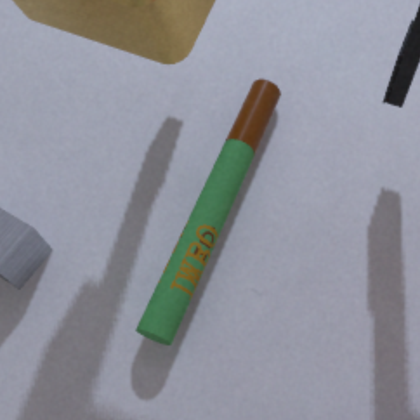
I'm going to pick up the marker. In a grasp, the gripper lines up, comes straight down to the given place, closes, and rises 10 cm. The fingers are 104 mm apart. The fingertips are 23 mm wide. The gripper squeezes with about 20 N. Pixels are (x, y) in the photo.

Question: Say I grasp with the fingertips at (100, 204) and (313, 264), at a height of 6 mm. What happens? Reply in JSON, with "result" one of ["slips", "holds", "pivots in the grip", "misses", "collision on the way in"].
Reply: {"result": "holds"}
